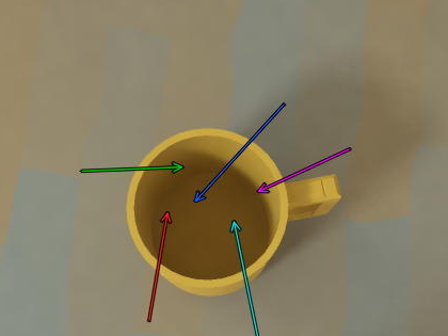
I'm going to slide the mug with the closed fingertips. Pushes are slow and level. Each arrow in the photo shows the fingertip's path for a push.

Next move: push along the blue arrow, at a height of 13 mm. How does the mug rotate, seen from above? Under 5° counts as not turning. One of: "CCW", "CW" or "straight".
CCW
